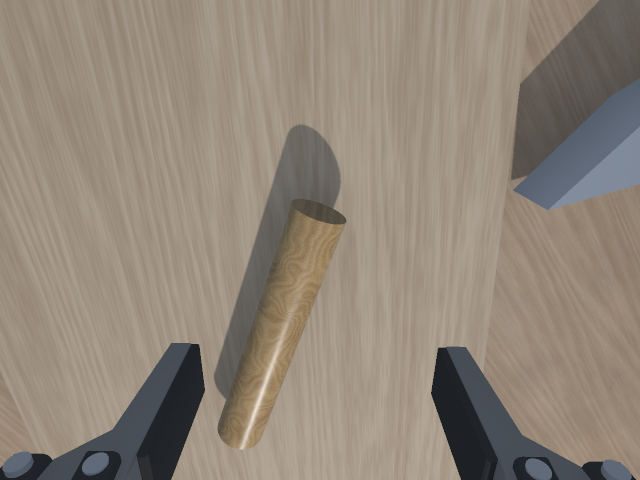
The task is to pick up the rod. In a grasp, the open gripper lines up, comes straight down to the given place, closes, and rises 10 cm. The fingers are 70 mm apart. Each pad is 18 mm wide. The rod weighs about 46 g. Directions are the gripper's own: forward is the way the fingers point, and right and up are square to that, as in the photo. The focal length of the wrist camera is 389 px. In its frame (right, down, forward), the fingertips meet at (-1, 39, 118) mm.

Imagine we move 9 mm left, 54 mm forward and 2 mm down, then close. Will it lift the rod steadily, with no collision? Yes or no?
No

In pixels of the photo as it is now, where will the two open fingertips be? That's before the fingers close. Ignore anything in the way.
(217, 285) and (378, 288)

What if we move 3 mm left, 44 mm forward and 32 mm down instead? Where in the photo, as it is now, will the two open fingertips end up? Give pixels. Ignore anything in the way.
(230, 358) and (390, 360)

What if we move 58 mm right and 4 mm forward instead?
(392, 361) and (616, 364)

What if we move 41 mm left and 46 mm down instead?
(99, 471) and (300, 474)

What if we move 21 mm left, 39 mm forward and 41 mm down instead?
(188, 380) and (349, 383)
